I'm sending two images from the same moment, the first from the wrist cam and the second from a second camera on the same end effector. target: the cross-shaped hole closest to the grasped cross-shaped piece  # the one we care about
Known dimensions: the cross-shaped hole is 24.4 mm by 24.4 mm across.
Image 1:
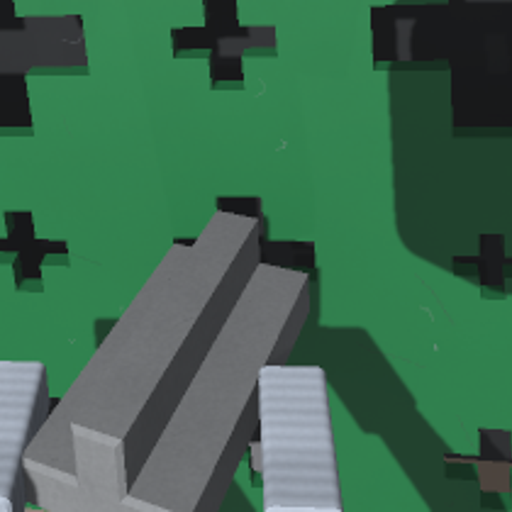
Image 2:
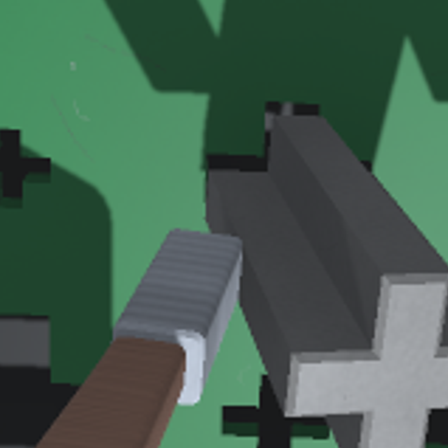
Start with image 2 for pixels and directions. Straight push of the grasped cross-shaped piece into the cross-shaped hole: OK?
No. Tilt the grasped cross-shaped piece's back end 14 degrees left, pivoting on its tip. Turn it 3 degrees counterclockwise, as seen from its back end. Then guide it straight in.
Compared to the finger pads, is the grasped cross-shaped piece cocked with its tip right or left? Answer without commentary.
left
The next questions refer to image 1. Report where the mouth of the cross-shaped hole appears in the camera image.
(244, 259)
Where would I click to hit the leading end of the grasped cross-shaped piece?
(241, 273)
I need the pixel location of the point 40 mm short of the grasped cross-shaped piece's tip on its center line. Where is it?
(139, 447)
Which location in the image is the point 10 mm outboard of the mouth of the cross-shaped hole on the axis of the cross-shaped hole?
(237, 295)
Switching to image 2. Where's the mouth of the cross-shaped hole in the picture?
(288, 182)
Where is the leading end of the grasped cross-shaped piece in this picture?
(288, 193)
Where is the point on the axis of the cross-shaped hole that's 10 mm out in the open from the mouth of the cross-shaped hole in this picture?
(287, 208)
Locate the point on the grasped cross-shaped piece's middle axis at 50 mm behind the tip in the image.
(400, 377)
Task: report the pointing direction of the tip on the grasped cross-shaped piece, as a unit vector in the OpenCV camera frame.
[-0.27, -0.32, 0.91]
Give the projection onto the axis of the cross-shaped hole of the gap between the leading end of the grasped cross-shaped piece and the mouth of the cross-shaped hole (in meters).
0.0042 m
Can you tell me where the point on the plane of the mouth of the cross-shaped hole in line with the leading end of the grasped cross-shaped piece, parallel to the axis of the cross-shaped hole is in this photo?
(288, 182)
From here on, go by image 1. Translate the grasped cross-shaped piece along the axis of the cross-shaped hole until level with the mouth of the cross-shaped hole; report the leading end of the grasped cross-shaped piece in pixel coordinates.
(244, 259)
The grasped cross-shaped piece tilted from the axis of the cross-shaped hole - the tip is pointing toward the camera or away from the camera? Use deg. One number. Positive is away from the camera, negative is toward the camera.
-3
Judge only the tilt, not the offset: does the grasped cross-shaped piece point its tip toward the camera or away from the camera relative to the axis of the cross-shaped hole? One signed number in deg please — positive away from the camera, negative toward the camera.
-3
